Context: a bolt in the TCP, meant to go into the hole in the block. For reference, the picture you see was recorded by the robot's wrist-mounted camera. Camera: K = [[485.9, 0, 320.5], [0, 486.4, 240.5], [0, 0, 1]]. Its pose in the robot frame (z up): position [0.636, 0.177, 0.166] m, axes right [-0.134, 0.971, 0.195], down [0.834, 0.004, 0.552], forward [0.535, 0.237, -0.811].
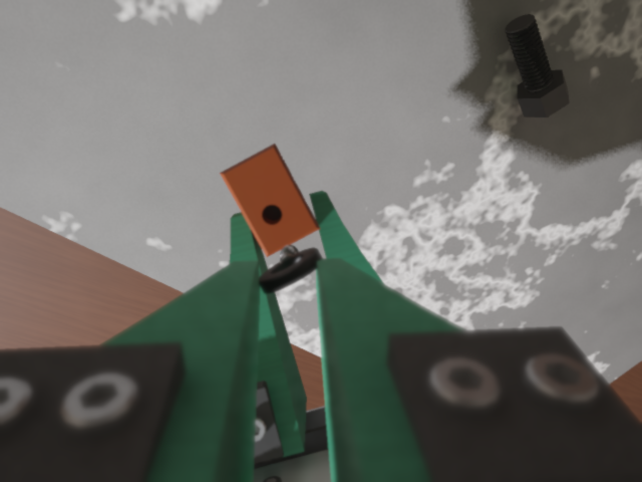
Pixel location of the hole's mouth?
(271, 214)

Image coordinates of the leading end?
(289, 253)

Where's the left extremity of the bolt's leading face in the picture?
(280, 253)

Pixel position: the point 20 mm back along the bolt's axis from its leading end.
(290, 275)

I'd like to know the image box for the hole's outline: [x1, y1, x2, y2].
[261, 204, 282, 224]

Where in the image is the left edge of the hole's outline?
(261, 214)

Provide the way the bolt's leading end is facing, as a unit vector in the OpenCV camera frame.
[-0.07, -0.16, 0.98]

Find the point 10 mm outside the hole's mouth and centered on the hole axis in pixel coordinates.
(270, 220)

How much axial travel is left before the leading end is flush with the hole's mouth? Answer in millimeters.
Hard to tell from nearly end-on: about 2 to 14 mm. A look from the side would help.

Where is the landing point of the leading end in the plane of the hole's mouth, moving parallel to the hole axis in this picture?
(289, 246)

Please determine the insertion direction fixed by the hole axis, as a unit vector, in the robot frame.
[0.40, 0.17, -0.90]

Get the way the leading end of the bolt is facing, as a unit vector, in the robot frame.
[0.40, 0.17, -0.90]

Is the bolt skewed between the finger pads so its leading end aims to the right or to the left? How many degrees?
0°

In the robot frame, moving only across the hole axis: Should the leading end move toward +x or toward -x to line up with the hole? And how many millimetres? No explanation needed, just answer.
-x, 6.3 mm

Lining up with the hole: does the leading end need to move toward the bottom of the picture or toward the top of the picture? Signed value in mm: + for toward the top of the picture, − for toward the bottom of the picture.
7.3

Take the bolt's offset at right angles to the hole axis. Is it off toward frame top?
No

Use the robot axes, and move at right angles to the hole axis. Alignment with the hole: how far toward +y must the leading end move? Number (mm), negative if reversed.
-4.1
